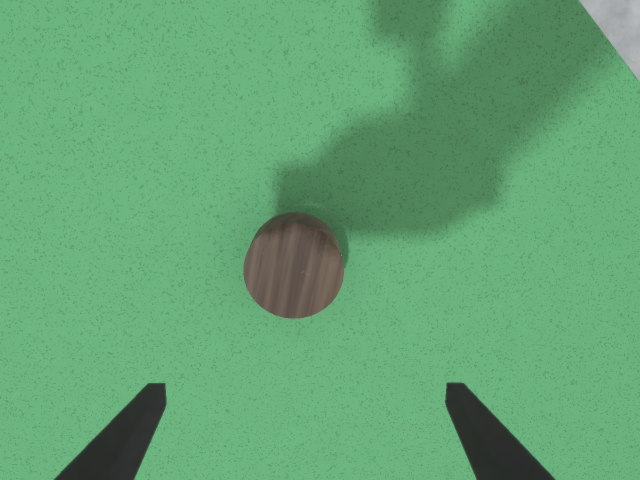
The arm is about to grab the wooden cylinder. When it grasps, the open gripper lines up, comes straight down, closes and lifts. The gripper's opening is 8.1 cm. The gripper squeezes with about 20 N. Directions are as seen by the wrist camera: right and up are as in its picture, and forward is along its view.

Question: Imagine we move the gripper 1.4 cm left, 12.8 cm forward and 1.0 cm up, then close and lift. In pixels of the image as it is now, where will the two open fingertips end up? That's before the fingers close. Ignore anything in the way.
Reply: [214, 300] and [360, 301]

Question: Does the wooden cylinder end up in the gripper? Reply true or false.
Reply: false

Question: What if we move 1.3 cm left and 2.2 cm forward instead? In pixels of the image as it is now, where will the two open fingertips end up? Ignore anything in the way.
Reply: [148, 371] and [391, 371]

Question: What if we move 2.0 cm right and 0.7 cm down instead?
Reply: [234, 416] and [513, 415]

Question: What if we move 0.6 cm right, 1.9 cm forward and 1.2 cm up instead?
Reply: [201, 338] and [448, 339]

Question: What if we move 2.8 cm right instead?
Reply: [263, 392] and [542, 392]

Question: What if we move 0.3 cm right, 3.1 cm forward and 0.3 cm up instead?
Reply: [203, 355] and [431, 355]

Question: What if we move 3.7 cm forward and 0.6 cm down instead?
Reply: [198, 376] and [419, 376]

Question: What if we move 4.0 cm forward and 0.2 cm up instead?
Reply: [200, 353] and [417, 353]
